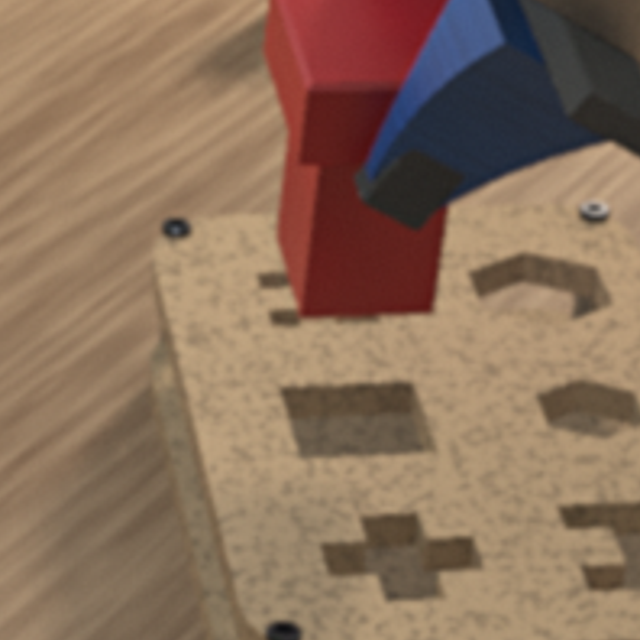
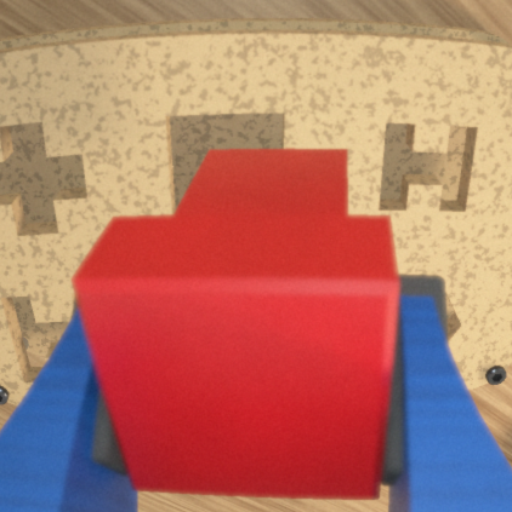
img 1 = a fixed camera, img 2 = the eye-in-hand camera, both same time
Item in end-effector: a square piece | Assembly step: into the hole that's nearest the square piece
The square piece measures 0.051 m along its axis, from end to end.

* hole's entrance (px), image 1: [357, 419]
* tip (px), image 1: [353, 280]
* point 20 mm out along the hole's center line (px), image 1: [363, 316]
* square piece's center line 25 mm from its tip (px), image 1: [369, 159]
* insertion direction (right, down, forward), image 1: [-0.04, 0.88, 0.48]
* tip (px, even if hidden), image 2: [280, 207]
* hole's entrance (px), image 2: [226, 168]
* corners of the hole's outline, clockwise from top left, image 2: [165, 116], [284, 112], [283, 219], [172, 222]
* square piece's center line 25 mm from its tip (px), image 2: [264, 283]
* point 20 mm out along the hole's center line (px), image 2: [223, 207]
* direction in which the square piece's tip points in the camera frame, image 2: [0.02, -0.62, 0.79]
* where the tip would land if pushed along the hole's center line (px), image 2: [274, 167]
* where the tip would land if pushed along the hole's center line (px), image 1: [347, 389]

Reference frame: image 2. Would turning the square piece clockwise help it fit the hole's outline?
Yes.

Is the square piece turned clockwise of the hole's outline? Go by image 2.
No.

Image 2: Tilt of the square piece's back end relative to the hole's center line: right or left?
left

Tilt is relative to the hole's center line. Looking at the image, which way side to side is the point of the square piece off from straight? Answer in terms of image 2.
Right

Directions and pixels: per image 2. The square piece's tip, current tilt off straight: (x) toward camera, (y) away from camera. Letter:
x
